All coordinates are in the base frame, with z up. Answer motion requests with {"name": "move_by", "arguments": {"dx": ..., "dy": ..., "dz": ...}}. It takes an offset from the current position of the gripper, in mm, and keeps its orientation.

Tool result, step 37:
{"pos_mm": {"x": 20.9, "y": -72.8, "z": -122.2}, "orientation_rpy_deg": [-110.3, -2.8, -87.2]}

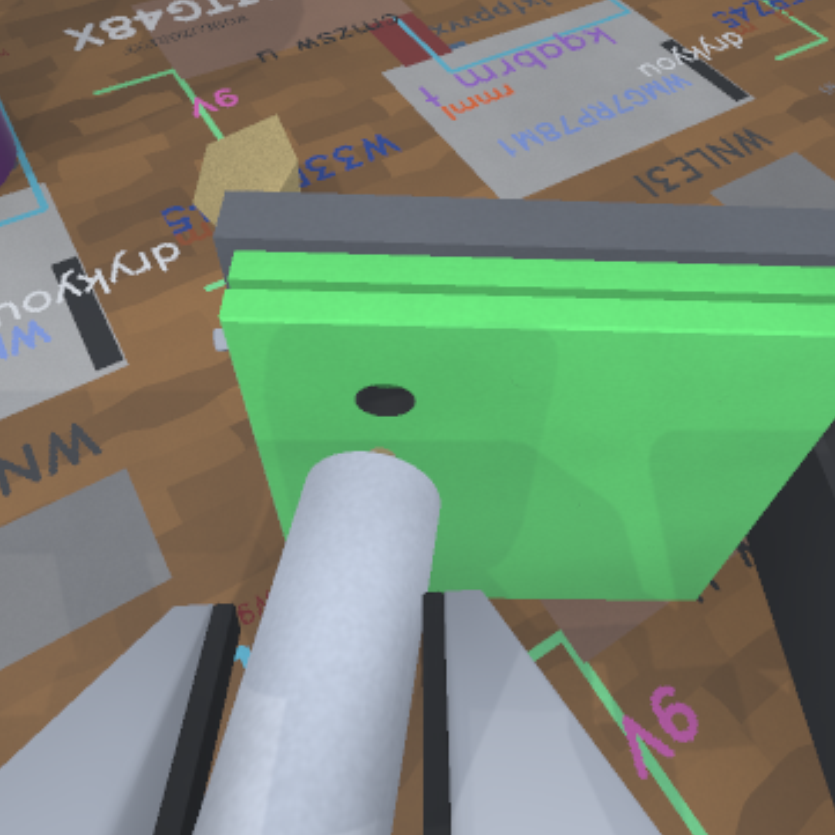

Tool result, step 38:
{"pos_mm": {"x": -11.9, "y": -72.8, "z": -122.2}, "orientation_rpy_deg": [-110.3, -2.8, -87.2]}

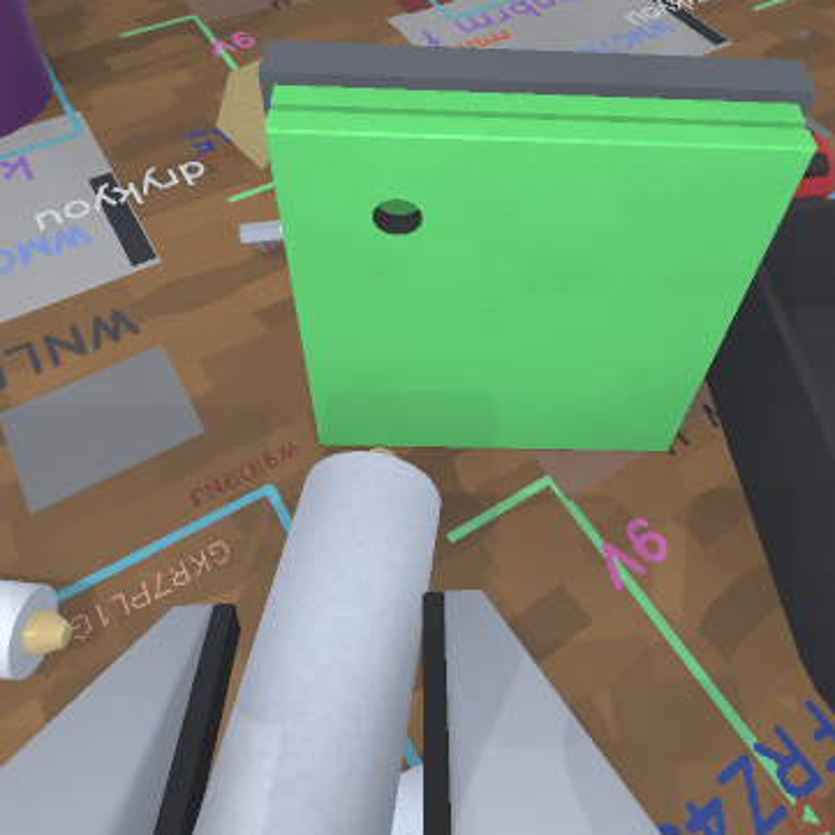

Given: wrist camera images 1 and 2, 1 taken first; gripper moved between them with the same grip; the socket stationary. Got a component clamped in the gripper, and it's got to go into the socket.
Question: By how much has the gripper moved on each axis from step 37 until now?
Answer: {"x": -32.8, "y": 0.0, "z": 0.0}
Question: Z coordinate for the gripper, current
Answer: -122.2
